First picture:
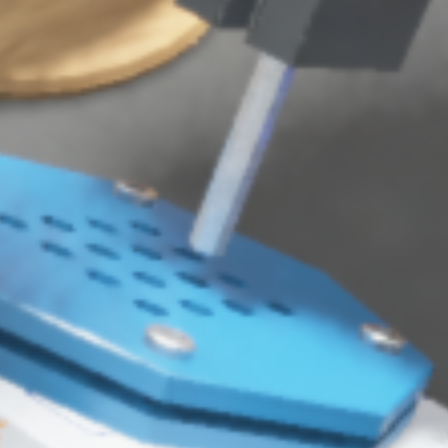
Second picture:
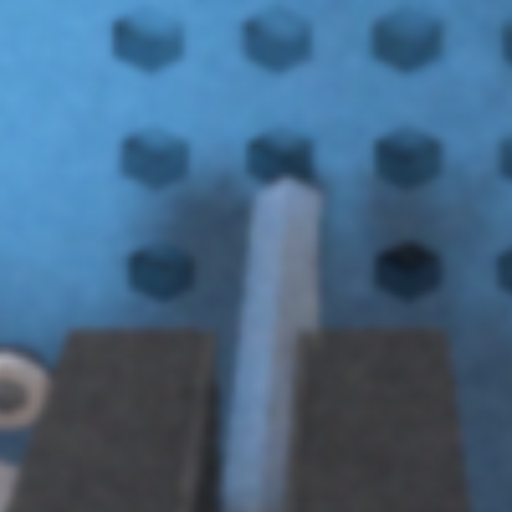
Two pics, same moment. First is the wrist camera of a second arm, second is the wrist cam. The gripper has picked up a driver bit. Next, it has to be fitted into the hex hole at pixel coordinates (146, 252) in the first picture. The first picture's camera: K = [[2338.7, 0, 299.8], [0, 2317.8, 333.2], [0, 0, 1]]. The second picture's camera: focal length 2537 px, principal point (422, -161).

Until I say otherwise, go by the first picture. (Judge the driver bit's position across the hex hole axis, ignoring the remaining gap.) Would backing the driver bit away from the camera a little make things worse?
No
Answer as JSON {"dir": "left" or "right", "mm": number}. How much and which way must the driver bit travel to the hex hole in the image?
{"dir": "left", "mm": 6.6}
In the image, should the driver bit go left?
Yes
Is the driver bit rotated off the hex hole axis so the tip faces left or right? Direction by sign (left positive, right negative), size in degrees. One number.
-0.3
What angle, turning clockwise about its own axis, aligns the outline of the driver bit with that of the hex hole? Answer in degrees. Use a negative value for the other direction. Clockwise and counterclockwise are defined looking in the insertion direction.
0.0
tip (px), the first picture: (204, 250)
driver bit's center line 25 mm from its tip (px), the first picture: (277, 64)
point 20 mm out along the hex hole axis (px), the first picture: (204, 106)
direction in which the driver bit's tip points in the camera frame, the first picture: [-0.36, 0.89, 0.27]
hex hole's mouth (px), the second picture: (407, 158)
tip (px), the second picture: (288, 207)
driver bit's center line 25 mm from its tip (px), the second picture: (265, 473)
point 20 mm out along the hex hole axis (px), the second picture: (405, 356)
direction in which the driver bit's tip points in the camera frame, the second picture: [0.00, -0.43, 0.90]
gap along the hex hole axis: 0.38 cm
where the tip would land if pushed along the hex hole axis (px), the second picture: (291, 172)
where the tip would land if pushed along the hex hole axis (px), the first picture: (193, 278)
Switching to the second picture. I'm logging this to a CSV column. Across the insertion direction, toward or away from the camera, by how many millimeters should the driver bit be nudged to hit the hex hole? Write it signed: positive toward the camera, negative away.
1.4
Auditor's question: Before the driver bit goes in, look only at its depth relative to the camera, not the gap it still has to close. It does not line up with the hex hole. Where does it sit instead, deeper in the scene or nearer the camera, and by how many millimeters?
Deeper in the scene, 1.4 mm
